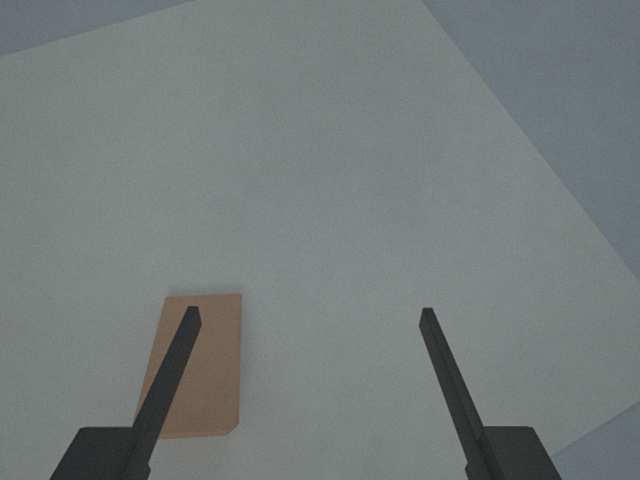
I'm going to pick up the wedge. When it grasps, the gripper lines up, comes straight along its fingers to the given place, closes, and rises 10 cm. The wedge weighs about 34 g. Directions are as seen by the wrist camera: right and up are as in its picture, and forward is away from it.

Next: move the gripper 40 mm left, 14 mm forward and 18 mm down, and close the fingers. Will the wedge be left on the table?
No.

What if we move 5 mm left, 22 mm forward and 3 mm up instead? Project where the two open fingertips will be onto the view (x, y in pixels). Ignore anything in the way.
(204, 300) and (397, 301)

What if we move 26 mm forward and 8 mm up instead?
(217, 289) and (406, 291)

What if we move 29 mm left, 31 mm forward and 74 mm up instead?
(165, 164) and (348, 167)

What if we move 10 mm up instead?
(200, 292) and (420, 294)

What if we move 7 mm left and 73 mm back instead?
(59, 385) and (480, 386)

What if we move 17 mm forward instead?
(212, 307) and (409, 309)
